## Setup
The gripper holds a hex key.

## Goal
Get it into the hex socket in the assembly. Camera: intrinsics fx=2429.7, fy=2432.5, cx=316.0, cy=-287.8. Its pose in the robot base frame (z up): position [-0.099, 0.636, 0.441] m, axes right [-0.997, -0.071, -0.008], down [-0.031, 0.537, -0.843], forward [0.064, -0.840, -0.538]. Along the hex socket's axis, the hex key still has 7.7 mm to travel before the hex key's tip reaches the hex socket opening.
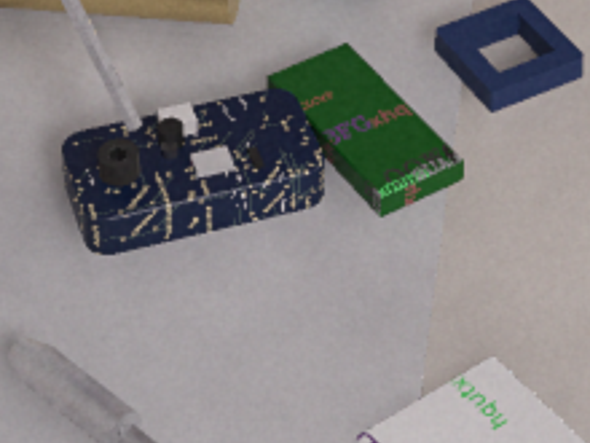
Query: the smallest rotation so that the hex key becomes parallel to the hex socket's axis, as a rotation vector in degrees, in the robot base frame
[-10, -23, 0]

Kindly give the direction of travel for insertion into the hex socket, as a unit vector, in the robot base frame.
[0.00, 0.00, -1.00]

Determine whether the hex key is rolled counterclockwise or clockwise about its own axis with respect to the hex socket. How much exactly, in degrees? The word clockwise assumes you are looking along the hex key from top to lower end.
Unclear from this view: somewhere between 7° clockwise and 44° counterclockwise. A closer look or another angle would help.

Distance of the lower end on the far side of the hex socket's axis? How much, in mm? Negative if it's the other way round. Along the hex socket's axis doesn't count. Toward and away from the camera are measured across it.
+0.7

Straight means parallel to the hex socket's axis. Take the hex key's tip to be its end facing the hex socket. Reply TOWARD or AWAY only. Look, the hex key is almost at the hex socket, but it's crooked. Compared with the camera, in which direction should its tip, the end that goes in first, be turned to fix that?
AWAY

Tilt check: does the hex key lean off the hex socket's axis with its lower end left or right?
Right

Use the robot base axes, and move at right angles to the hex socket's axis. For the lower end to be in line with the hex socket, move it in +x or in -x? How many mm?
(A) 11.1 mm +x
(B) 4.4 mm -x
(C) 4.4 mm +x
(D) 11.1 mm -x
C

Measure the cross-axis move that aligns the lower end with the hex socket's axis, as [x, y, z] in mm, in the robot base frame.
[4.4, 1.5, 0.0]
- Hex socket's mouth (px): [118, 152]
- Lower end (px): [135, 126]
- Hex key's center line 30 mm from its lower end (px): [84, 28]
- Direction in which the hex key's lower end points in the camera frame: [0.39, 0.86, 0.33]
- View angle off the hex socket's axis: 47°
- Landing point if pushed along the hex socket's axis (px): [136, 149]
